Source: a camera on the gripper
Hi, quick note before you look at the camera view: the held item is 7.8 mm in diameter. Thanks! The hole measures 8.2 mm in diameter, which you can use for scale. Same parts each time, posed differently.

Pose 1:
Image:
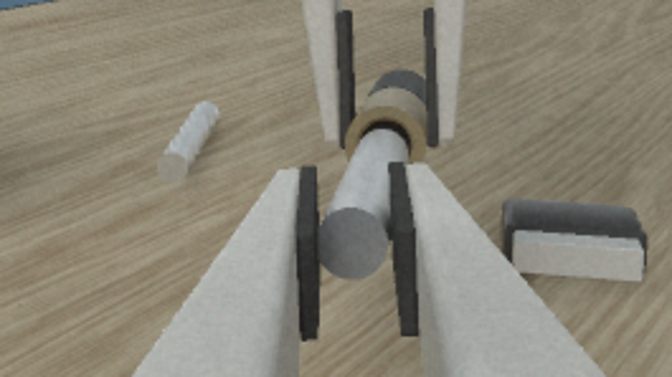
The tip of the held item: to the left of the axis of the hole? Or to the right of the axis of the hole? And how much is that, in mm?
0.0 mm

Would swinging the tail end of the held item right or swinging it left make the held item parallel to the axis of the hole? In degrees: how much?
0.1° left

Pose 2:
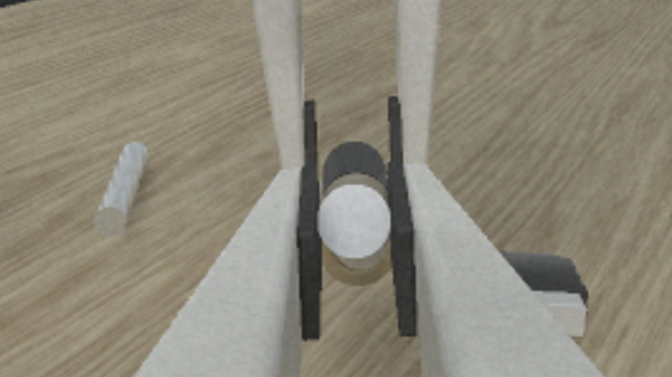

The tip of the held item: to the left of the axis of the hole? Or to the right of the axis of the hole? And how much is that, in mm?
0.2 mm right

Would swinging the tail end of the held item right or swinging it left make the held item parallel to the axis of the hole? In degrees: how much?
1.5° right

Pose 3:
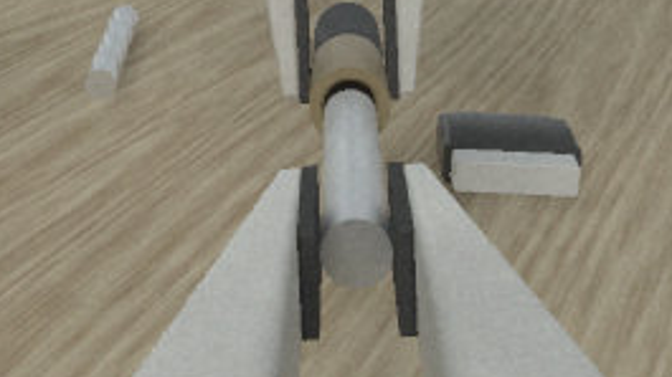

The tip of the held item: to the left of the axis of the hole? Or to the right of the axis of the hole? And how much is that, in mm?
0.0 mm

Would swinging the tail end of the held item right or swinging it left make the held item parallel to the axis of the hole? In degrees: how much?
0.0°

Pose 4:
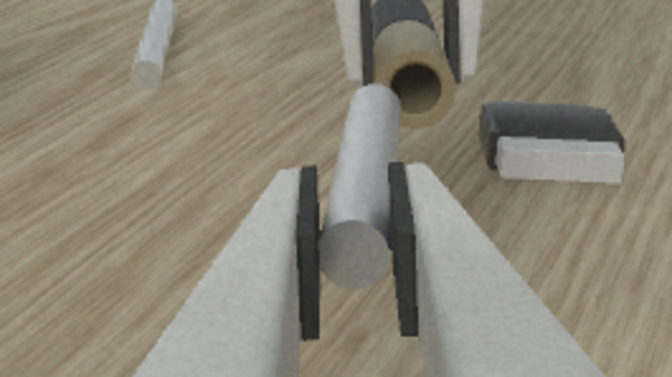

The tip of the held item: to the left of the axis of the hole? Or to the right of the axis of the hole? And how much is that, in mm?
6.7 mm left

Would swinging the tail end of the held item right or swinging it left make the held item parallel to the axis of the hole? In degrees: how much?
4.0° right

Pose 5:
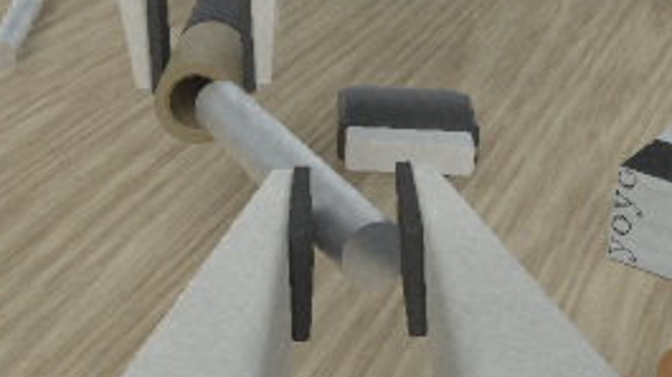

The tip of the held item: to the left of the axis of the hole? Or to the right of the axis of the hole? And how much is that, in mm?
3.5 mm right

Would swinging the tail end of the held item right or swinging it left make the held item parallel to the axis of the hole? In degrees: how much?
20.4° left

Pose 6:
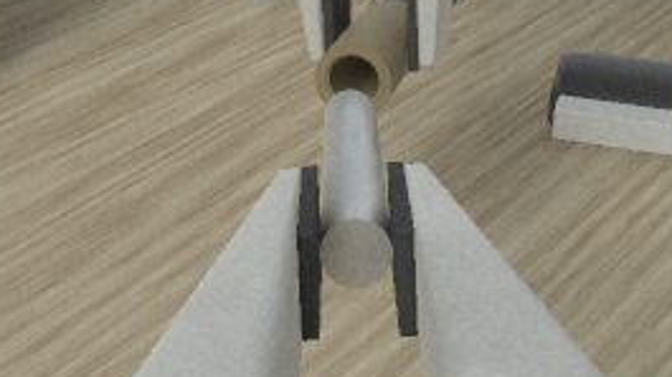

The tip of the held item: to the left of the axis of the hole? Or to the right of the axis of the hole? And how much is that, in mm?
2.7 mm right

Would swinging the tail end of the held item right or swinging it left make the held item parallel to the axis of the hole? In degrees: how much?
16.0° left

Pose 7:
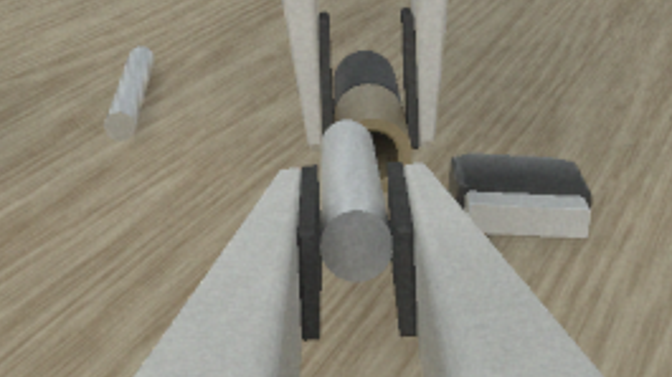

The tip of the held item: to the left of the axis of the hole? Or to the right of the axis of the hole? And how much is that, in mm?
4.3 mm left

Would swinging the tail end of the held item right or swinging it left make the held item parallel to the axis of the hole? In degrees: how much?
0.4° left
